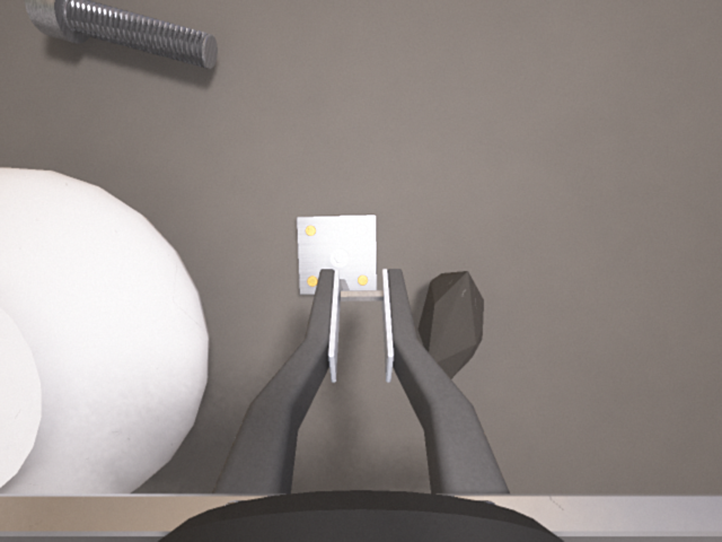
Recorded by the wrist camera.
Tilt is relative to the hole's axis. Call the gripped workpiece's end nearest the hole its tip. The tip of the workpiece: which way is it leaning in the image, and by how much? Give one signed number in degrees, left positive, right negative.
5°
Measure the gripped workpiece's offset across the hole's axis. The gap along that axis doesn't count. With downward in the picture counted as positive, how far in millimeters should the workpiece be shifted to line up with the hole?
-8.6 mm
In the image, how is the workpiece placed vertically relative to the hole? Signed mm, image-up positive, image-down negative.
-8.6 mm
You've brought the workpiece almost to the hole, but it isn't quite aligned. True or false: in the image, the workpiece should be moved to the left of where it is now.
True
